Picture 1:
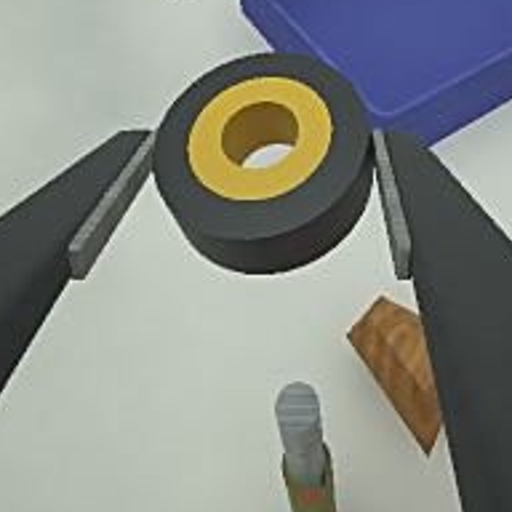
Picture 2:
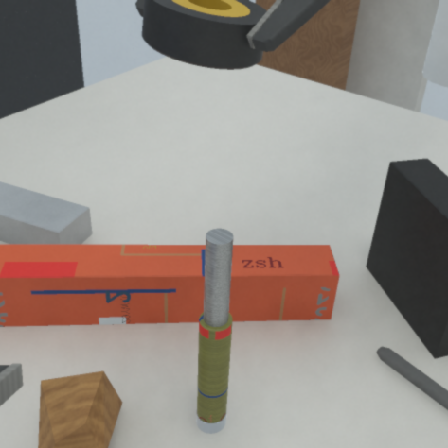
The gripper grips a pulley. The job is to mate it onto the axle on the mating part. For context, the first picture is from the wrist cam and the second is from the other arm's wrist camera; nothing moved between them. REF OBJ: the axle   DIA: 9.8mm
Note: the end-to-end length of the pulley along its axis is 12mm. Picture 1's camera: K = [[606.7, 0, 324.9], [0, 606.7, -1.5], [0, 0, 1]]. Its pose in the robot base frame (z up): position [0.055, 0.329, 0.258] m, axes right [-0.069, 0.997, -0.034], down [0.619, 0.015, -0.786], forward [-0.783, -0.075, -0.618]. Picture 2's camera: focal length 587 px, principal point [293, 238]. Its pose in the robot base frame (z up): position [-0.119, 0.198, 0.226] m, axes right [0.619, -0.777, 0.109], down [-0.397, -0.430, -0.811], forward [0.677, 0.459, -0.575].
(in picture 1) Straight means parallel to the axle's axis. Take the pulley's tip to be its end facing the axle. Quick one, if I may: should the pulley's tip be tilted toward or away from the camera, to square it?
Toward
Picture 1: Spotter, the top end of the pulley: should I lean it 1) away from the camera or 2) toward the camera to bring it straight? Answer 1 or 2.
1
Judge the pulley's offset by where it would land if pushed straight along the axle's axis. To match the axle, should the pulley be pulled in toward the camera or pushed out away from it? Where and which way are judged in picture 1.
Pulled in
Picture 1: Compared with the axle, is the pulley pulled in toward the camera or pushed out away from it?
Pushed out
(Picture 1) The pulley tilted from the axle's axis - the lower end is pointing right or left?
Right
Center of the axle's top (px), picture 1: [297, 406]
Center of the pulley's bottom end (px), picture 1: [274, 175]
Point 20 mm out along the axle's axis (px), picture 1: [290, 369]
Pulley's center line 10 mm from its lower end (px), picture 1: [262, 140]
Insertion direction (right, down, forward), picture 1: [0.03, 0.79, 0.62]
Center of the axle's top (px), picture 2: [219, 236]
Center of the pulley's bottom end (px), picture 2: [202, 47]
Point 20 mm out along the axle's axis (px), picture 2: [221, 187]
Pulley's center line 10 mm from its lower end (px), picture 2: [208, 10]
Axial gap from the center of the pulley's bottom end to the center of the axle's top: 6.92 cm
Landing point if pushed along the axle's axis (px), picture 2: [198, 249]
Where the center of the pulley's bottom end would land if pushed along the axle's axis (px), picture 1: [299, 354]
